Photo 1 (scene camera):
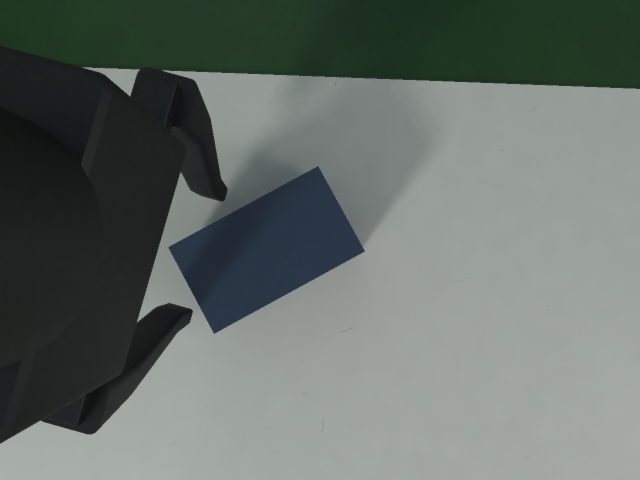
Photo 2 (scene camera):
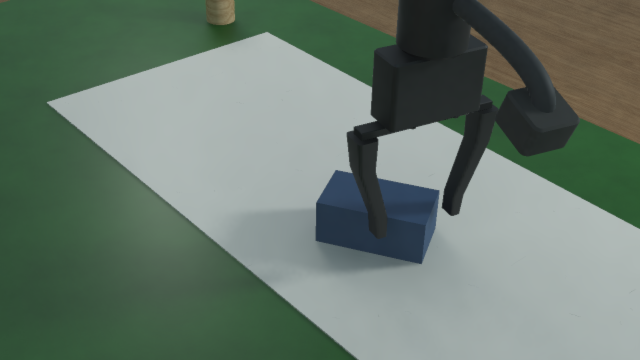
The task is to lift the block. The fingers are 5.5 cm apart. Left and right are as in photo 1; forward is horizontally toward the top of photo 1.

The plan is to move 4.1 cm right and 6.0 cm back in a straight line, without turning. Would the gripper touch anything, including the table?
Yes
